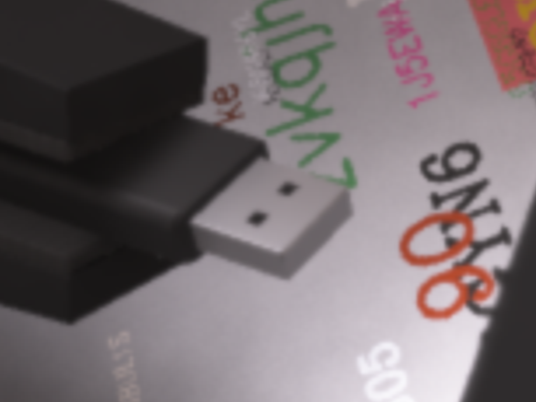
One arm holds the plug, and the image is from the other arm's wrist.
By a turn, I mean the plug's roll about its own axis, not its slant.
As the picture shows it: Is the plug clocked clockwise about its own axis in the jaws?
No
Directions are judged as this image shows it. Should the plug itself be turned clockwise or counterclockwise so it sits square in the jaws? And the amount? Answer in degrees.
Clockwise, 18°
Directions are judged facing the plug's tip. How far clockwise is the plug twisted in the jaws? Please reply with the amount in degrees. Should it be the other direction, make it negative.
-18
